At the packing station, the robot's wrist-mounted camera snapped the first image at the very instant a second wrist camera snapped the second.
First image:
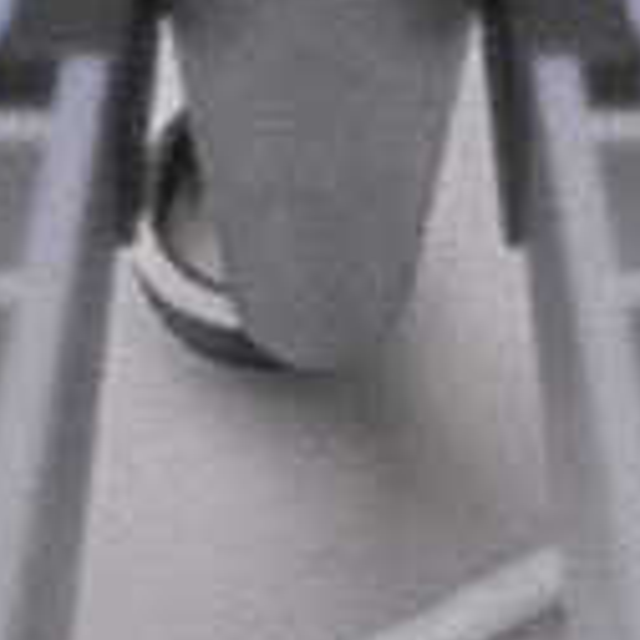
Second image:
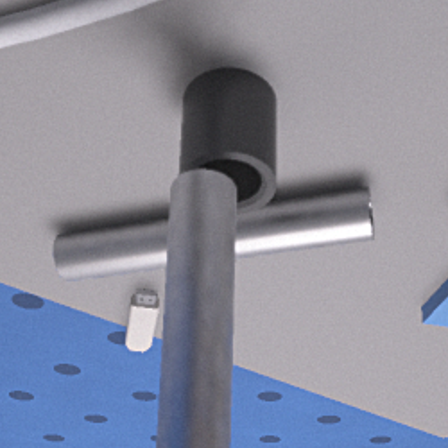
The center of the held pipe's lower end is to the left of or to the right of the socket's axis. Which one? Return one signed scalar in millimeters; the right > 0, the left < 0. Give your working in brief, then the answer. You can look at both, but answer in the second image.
Tip at [203, 191], socket at [227, 185]
Gap along the axis ≈ 9.6 mm
Pushed straight in, it lands at [205, 158]
Its miss has a component of 23.2 px to the left
Scale that way ≈ 3.98 px/mm
Offset = 23.2 / 3.98 = 5.8 mm
So: -5.8
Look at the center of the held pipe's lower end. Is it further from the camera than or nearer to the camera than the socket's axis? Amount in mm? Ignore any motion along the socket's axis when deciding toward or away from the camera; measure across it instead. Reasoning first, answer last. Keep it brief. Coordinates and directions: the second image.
The second image: tip at [203, 191], socket at [227, 185]
The first image: tip at [320, 274], socket at [254, 188]
Let g be the gap along the axis, d the offset away from the second image's camera, and s the offset to the right in the second image
s ≈ -5.8 mm
In the second image it looks 1.6 mm out along the axis: 0.79 g + 0.61 d + 0.01 s = 1.6
In the first image it looks -7.9 mm out along the axis: 0.22 g + 0.97 d + 0.11 s = -7.9
Solving: g = 9.6 mm, d = -9.7 mm
So: Nearer, 9.7 mm
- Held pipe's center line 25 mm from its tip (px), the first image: [320, 211]
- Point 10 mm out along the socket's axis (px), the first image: [250, 162]
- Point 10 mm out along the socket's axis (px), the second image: [226, 218]
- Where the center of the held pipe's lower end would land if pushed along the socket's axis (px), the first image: [320, 294]
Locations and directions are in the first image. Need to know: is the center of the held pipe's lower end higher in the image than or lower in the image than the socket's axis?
Lower
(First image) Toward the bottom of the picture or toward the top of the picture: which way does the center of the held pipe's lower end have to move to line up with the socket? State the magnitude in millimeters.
Up, 9.6 mm
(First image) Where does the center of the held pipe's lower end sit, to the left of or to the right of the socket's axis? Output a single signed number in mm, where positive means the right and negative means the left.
6.0
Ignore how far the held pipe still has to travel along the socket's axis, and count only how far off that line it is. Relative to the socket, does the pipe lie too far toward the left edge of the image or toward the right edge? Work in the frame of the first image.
It lies too far toward the right edge.
